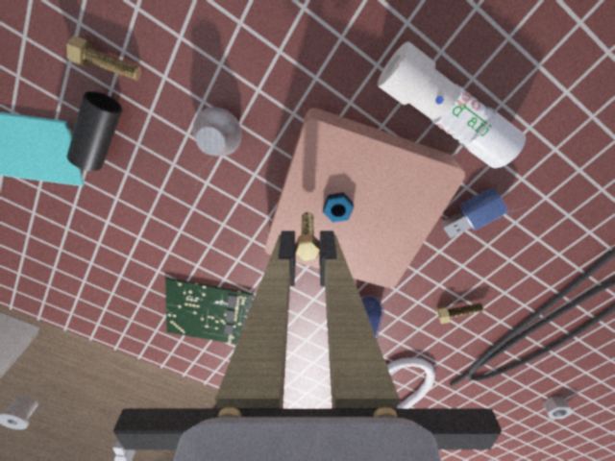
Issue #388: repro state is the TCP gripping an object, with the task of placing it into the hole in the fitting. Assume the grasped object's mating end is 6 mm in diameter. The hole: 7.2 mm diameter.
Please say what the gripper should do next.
Swing the object's tail end 2 degrees to the left, pivoting on its leading end. Move the object 14.2 mm to the right and 2.9 mm toward the viewer. Then guide it straight in.
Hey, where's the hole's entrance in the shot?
(338, 210)
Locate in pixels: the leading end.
(307, 217)
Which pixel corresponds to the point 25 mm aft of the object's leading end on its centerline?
(307, 249)
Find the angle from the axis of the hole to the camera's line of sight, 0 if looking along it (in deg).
31 degrees
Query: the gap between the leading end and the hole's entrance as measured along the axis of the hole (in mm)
1.1 mm
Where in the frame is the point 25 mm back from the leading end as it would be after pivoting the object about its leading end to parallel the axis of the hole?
(304, 249)
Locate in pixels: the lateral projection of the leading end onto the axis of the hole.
(338, 211)
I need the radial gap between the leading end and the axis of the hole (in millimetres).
14.5 mm
